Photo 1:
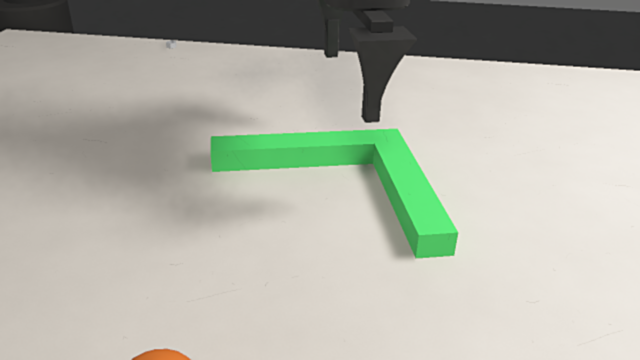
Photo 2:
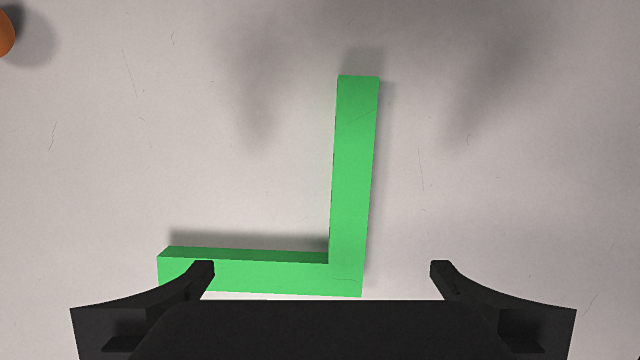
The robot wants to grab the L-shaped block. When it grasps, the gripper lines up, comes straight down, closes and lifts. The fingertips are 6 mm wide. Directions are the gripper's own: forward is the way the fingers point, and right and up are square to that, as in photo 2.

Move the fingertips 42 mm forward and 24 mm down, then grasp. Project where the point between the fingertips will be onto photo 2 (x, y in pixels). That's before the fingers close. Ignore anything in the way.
(321, 270)

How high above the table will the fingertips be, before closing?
19 mm

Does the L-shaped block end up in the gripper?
No.

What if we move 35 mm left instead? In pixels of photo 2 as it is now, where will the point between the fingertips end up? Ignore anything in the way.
(242, 268)

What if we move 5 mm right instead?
(332, 268)

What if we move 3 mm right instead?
(327, 268)

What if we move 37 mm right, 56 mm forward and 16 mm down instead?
(380, 247)

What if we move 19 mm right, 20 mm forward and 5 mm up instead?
(360, 241)

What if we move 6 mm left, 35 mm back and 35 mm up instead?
(303, 222)

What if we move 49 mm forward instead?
(321, 227)
